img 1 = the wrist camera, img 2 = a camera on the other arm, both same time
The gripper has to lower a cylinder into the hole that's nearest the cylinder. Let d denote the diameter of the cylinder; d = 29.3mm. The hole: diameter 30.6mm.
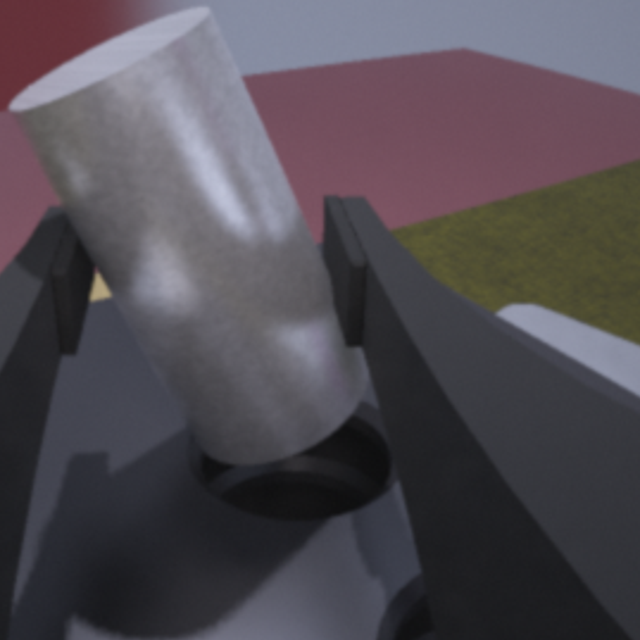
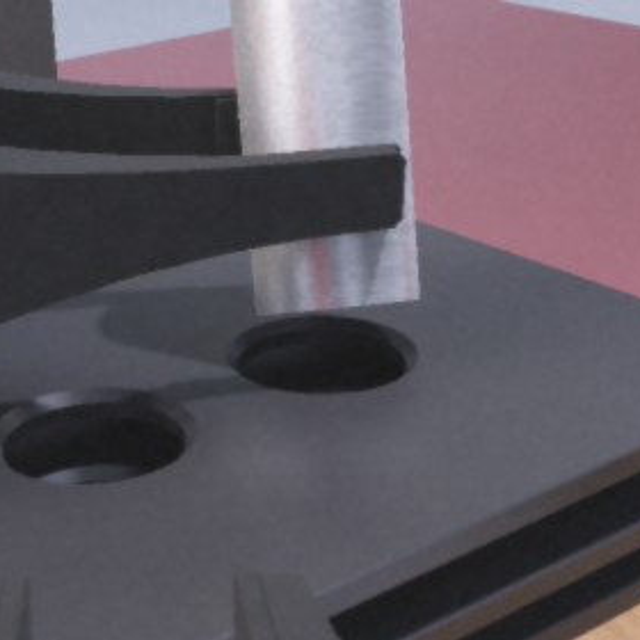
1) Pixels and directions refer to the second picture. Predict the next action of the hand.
Tilt the cylinder's back end 6 degrees to the right and 22 degrees toward the viewer, pivoting on its tip. Move the cylinder 3 mm to the left and 3 mm toward the viewer. Then push it straight in.

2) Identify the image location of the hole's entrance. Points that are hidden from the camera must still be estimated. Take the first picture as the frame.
(296, 447)

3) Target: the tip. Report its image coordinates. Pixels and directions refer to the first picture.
(279, 397)

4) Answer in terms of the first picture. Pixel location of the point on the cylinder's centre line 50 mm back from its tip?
(136, 114)

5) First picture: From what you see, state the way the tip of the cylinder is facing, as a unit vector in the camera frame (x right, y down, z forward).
[0.41, 0.85, 0.32]

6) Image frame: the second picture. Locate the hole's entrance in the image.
(321, 352)

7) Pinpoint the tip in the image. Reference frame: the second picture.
(337, 307)

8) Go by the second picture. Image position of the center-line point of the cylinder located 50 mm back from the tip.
(315, 18)

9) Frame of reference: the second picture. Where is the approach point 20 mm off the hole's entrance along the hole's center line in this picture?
(324, 246)

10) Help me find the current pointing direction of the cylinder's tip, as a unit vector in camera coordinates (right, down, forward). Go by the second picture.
[0.10, 0.98, 0.16]

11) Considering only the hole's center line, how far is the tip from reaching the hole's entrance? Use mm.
7 mm

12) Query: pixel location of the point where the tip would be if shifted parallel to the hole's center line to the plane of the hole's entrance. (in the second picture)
(336, 345)

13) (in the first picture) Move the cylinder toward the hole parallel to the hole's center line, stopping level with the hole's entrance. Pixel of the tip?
(279, 435)

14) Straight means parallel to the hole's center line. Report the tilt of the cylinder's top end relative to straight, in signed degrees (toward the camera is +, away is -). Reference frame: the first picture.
+3°

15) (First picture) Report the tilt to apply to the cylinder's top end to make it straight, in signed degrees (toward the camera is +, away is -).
-3°

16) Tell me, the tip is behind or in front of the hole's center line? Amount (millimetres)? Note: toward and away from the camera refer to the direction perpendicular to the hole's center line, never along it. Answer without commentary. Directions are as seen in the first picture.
behind, 3 mm

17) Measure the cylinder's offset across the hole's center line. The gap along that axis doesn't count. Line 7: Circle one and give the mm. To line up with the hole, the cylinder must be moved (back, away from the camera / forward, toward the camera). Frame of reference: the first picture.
Forward, toward the camera, 3 mm
